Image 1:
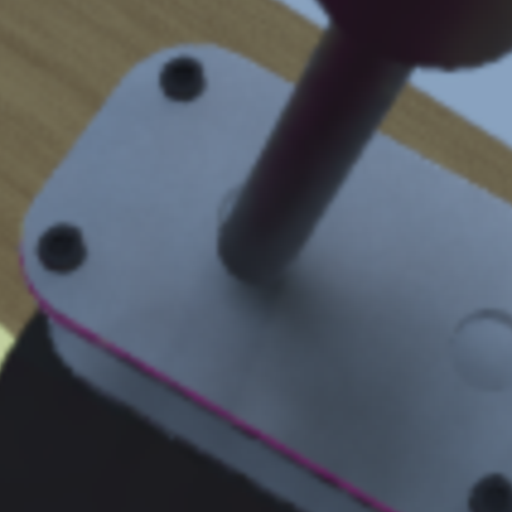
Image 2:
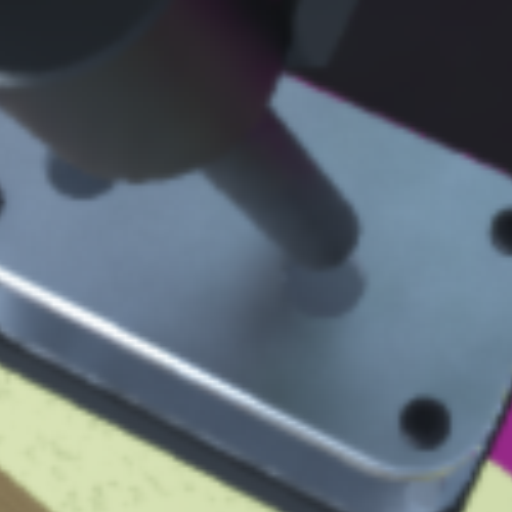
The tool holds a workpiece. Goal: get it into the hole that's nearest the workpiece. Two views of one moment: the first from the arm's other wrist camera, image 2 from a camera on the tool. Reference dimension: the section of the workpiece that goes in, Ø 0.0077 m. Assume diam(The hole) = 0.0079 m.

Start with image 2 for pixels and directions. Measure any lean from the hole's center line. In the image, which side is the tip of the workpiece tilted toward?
Right
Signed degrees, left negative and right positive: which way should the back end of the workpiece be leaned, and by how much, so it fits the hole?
+13°
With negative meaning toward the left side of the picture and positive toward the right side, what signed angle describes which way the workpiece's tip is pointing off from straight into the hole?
+13°
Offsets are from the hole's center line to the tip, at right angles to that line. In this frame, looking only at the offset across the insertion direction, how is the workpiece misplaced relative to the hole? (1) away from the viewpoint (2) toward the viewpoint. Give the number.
1
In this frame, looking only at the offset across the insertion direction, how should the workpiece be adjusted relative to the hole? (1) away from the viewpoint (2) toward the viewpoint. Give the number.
2
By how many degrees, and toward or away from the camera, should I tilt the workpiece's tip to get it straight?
7 degrees, toward the camera.
